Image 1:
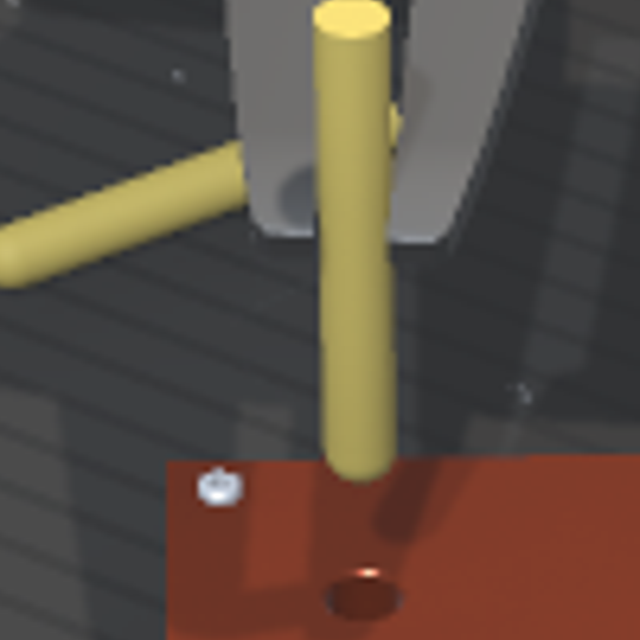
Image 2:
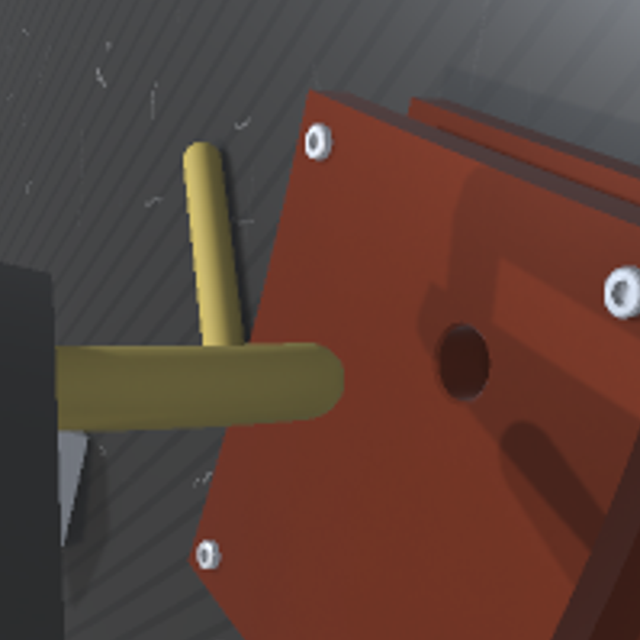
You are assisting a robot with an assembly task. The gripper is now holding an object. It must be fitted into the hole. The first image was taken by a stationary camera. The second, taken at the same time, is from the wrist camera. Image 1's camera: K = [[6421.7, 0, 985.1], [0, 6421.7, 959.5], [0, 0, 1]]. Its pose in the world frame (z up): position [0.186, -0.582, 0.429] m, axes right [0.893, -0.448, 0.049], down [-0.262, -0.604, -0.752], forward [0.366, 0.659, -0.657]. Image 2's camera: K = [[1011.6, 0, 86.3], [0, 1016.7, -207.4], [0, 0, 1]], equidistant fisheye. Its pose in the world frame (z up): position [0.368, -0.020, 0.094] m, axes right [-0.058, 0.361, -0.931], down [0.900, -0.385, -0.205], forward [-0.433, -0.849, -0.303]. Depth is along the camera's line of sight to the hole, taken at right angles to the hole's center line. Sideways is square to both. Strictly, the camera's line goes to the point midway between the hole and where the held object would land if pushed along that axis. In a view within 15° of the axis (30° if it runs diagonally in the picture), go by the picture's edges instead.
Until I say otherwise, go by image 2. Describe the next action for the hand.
It's lined up and straight, so guide it straight in.
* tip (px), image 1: [361, 475]
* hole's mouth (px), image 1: [363, 595]
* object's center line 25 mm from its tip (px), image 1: [356, 270]
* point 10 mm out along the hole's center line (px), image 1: [362, 517]
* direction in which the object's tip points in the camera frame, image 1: [-0.05, 0.75, 0.66]
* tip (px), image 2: [337, 378]
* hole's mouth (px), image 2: [460, 364]
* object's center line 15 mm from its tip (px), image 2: [190, 387]
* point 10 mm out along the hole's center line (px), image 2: [381, 373]
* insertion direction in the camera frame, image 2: [0.93, 0.21, 0.30]
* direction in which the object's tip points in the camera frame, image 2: [0.93, 0.21, 0.30]
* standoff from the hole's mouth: 15.2 mm
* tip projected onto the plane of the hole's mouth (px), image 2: [461, 364]
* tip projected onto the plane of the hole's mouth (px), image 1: [363, 594]
